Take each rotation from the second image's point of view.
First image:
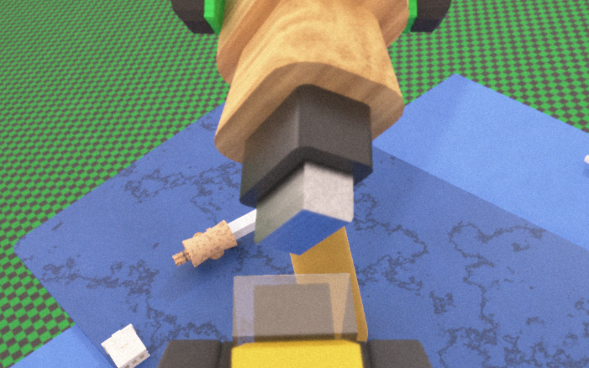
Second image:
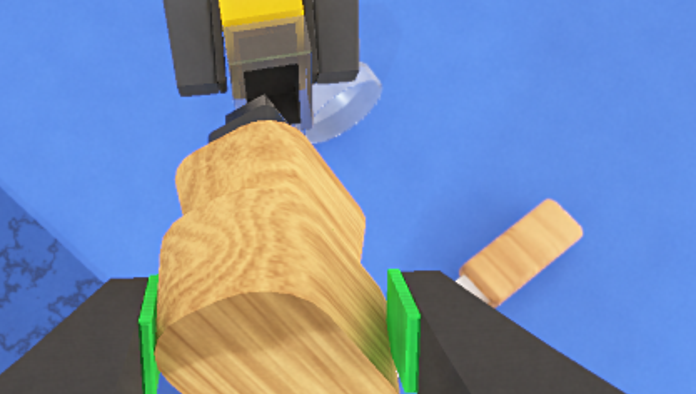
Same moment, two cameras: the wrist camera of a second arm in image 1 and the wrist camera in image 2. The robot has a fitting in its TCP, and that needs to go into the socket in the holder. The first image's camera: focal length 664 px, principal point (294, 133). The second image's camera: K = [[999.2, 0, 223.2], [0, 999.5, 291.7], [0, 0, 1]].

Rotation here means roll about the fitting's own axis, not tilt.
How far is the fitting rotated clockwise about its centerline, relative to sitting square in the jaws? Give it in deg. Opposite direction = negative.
-32
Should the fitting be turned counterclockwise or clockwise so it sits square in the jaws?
clockwise
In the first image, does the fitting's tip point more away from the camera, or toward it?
toward
